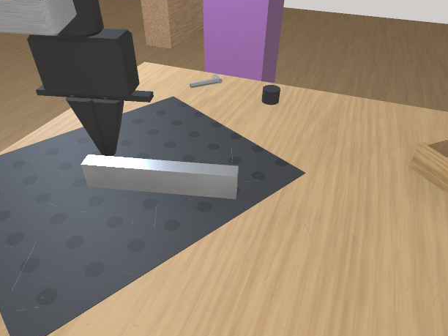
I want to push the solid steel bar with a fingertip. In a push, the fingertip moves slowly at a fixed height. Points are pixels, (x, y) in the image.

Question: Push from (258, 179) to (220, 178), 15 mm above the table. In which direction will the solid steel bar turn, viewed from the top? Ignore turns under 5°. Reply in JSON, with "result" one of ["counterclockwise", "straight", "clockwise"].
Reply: {"result": "straight"}
